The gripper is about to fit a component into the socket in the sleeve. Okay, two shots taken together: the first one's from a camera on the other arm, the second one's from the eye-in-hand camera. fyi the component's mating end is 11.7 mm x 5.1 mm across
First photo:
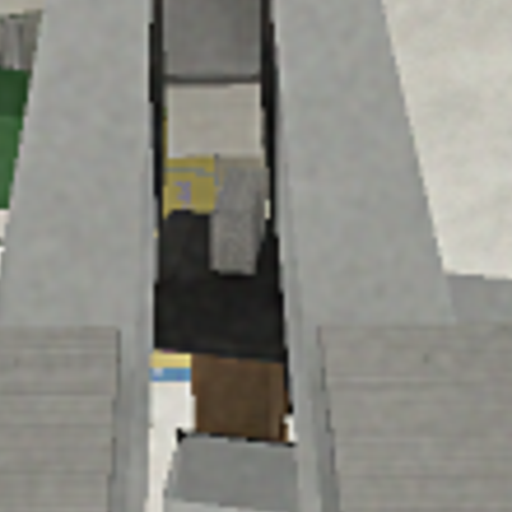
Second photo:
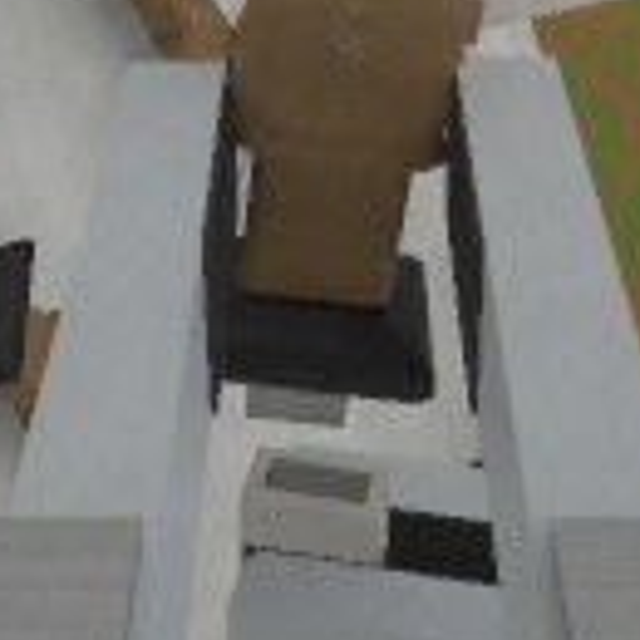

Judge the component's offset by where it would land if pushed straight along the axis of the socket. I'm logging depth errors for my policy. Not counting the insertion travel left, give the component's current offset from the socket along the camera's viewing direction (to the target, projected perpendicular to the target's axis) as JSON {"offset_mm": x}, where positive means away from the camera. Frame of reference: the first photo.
{"offset_mm": 2.8}
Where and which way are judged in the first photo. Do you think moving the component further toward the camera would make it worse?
No
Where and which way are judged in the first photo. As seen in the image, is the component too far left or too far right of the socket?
Too far right
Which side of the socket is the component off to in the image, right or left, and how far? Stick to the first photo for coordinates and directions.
Right, 2.9 mm
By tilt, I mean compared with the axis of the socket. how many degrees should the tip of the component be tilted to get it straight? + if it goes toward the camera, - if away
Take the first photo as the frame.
+5°
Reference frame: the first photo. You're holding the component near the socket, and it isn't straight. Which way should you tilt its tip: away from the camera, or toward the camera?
toward
